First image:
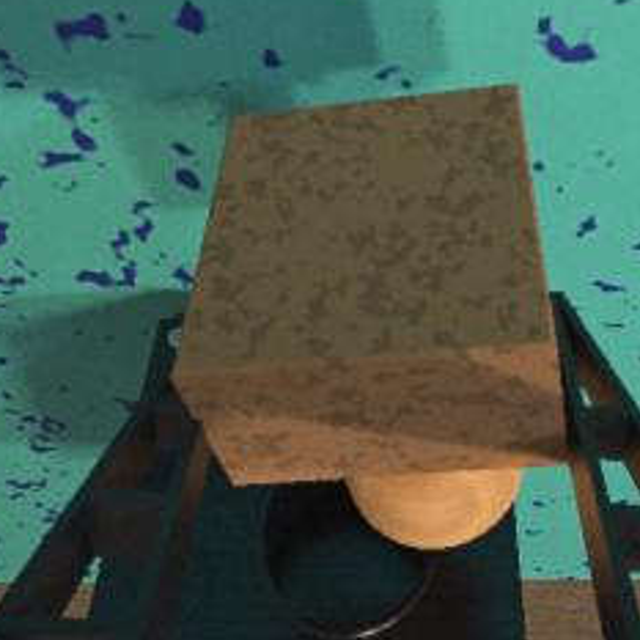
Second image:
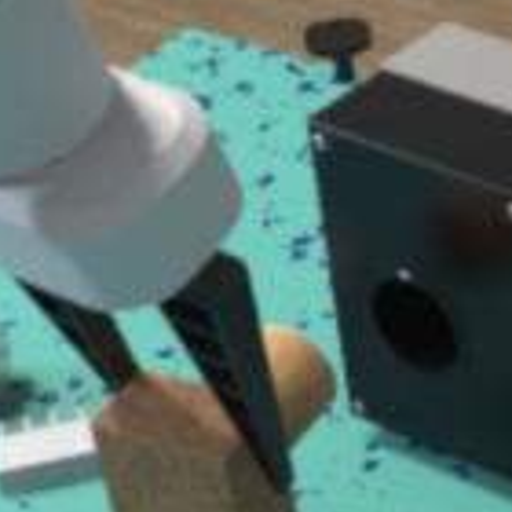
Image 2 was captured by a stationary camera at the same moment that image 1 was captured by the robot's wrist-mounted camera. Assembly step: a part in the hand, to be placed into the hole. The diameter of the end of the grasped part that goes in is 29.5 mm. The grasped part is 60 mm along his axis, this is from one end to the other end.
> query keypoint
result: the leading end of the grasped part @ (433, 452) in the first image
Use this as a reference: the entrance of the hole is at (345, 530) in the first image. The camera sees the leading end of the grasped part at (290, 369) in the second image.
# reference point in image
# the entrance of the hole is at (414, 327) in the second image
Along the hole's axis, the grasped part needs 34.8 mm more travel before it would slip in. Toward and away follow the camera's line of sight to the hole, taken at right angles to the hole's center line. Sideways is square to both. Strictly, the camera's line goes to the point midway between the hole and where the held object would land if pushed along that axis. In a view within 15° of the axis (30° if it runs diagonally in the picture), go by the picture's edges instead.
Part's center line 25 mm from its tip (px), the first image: (410, 368)
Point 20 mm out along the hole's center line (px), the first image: (342, 483)
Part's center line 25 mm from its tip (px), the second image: (242, 422)
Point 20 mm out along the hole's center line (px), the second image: (368, 362)
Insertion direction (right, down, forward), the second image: [0.53, -0.51, 0.67]
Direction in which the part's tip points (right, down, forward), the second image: [0.37, -0.59, 0.72]
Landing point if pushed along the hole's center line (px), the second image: (372, 308)
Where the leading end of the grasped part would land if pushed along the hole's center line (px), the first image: (426, 537)
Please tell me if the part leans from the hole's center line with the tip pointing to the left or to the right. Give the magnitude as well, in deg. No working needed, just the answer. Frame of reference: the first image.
10.3° right
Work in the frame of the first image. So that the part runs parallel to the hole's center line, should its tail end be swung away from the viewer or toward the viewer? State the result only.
Toward
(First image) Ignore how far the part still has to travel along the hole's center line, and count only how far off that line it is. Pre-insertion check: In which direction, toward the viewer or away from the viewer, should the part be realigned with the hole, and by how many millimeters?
Away from the viewer, 1 mm
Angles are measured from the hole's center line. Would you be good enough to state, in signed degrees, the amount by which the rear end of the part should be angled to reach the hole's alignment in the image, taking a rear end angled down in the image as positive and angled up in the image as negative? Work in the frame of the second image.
-8.4°
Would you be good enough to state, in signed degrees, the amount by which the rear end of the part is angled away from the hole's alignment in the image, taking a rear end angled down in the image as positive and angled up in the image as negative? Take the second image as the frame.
+8.4°
